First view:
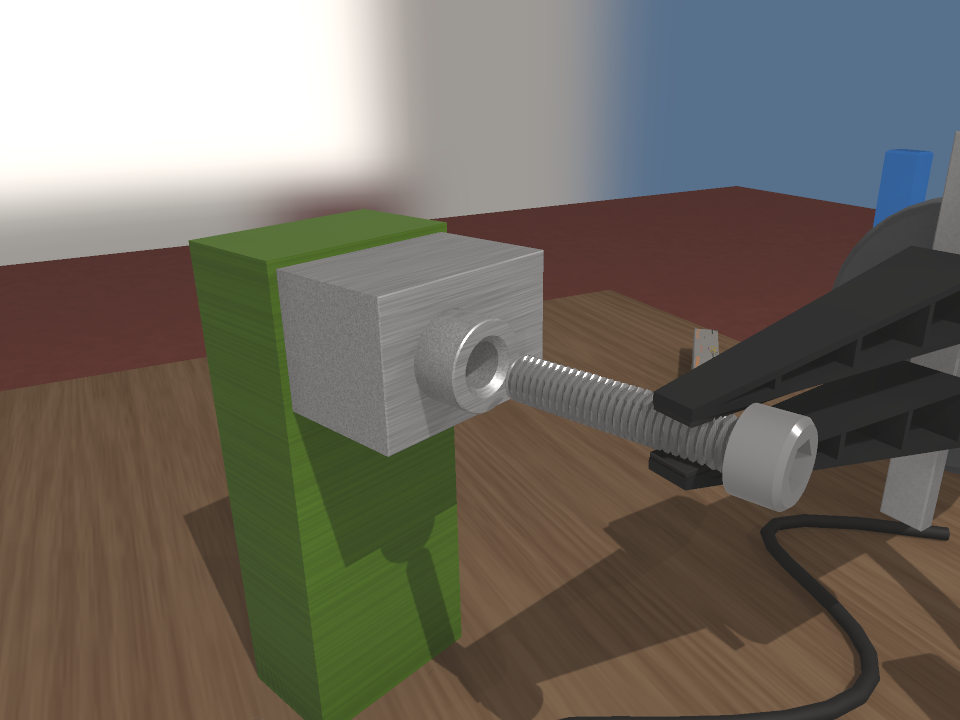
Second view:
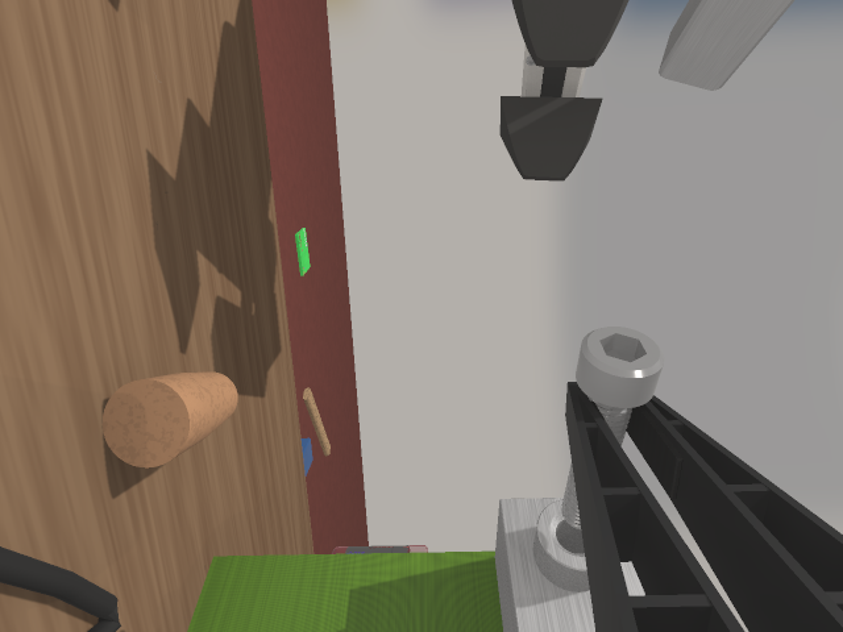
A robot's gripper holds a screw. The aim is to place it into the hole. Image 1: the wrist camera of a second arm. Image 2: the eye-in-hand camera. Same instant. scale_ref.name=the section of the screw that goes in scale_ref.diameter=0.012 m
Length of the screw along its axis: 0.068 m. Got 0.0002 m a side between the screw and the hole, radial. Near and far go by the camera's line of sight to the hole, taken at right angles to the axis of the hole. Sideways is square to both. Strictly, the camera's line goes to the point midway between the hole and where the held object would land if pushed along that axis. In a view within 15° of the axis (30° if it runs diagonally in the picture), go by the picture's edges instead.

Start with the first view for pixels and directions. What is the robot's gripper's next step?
It's lined up and straight, so push it straight in.
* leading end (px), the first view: (519, 377)
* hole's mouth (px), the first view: (488, 367)
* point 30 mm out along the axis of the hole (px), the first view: (585, 398)
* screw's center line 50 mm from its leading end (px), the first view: (710, 437)
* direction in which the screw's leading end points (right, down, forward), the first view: [-0.73, -0.23, 0.64]
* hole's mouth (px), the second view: (575, 532)
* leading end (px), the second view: (580, 513)
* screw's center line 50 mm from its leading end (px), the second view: (609, 401)
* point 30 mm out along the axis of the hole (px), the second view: (589, 475)
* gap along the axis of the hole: 0.010 m
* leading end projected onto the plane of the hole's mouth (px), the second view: (575, 532)
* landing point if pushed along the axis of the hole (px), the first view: (487, 367)
